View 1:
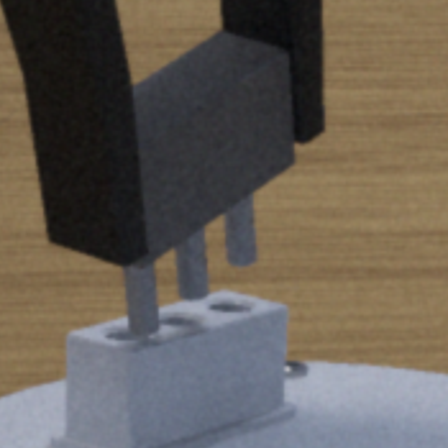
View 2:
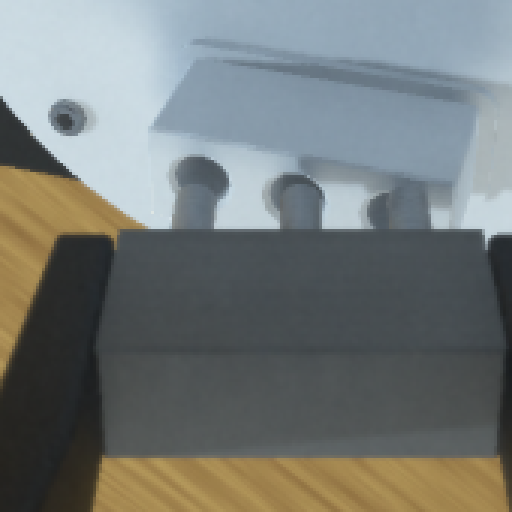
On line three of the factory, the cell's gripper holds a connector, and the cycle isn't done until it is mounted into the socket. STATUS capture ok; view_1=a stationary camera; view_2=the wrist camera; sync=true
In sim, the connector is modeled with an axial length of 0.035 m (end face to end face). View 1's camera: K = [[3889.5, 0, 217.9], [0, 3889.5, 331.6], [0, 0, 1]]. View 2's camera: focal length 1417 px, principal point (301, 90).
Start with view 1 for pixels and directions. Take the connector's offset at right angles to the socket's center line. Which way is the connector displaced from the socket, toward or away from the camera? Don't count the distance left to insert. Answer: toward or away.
toward
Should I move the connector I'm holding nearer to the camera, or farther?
I should move it farther.
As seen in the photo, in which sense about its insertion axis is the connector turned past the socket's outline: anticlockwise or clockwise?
anticlockwise
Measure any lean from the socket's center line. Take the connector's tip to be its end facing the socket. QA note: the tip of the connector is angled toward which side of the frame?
Right
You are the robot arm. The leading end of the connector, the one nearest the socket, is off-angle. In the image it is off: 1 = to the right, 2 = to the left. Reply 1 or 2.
1
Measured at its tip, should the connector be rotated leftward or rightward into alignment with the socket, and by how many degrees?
Leftward, 5.7°
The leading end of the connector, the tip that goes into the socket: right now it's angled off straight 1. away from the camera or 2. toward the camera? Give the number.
1
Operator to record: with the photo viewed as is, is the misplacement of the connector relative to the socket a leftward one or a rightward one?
Rightward
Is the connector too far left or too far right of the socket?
right
